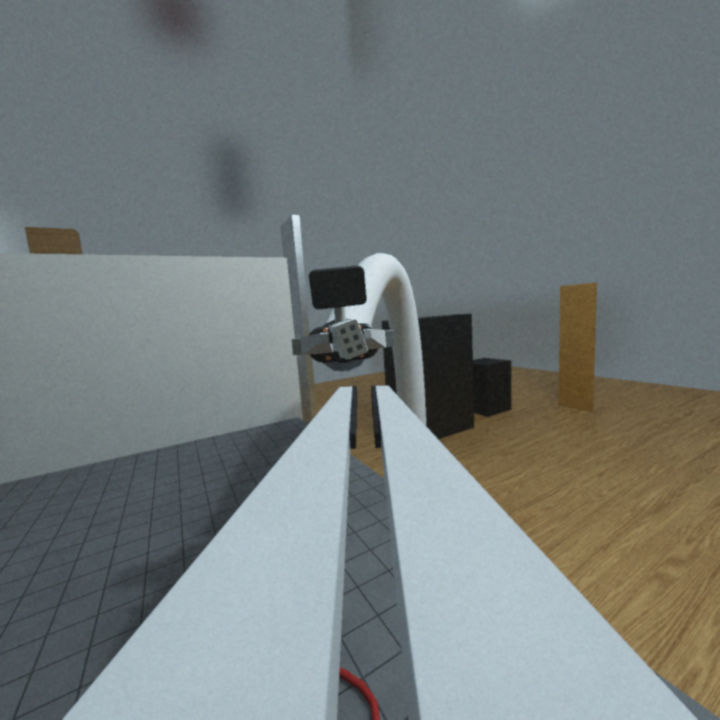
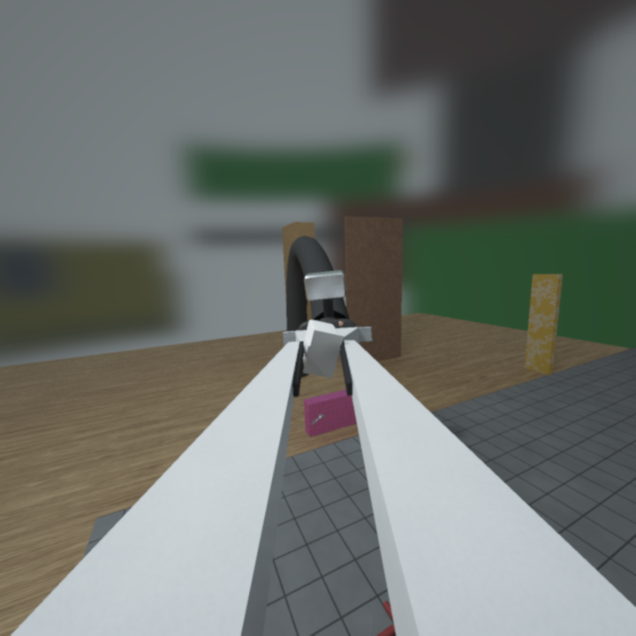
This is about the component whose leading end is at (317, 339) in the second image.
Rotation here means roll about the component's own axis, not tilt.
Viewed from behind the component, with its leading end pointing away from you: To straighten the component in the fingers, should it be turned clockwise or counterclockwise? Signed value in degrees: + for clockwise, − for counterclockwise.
-15
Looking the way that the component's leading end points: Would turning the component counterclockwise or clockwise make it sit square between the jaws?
Counterclockwise
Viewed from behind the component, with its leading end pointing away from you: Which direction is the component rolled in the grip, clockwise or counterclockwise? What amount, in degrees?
Clockwise, 15°
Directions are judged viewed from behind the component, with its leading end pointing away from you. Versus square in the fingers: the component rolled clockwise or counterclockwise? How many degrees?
Clockwise, 15°
